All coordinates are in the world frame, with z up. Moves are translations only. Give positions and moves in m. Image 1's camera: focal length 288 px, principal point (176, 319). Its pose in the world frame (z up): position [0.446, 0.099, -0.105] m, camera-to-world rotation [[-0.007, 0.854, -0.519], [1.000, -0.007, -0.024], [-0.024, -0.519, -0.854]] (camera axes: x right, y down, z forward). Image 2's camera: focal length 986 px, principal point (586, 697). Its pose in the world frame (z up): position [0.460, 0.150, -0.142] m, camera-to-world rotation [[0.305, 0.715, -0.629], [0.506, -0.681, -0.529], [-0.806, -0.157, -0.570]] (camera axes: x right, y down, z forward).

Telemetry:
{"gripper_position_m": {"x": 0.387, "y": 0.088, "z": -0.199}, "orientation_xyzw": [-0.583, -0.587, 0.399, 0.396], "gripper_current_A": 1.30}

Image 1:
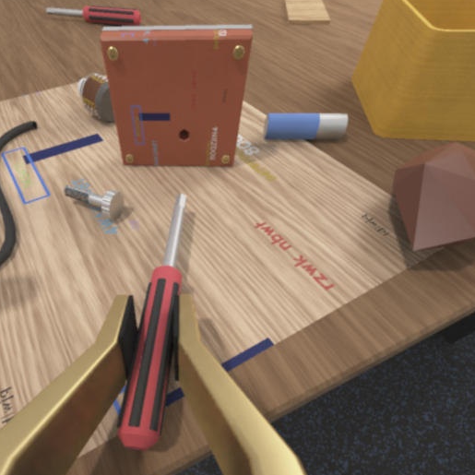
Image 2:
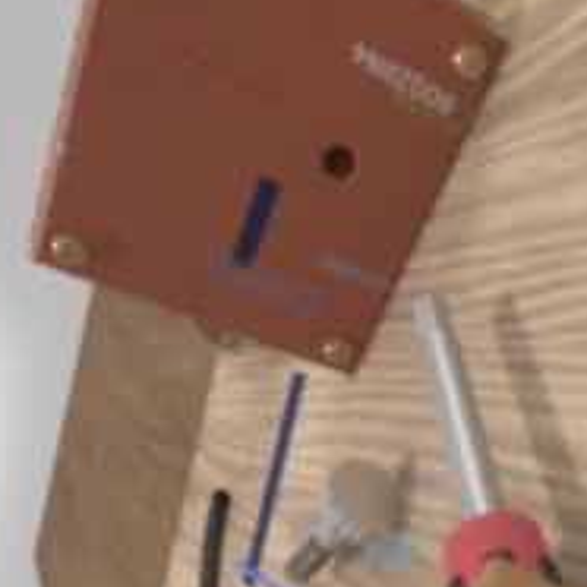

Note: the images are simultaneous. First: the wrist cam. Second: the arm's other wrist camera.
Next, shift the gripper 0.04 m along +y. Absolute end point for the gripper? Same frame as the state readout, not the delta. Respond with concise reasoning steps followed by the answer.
Now at {"x": 0.387, "y": 0.088, "z": -0.199}
Move by {"x": 0.000, "y": 0.040, "z": 0.000}
x: 0.387 + 0.000 = 0.387
y: 0.088 + 0.040 = 0.128
z: -0.199 + 0.000 = -0.199
=> {"x": 0.387, "y": 0.128, "z": -0.199}
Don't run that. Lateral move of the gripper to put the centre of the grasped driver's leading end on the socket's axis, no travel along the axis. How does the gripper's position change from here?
{"x": 0.000, "y": -0.001, "z": 0.008}
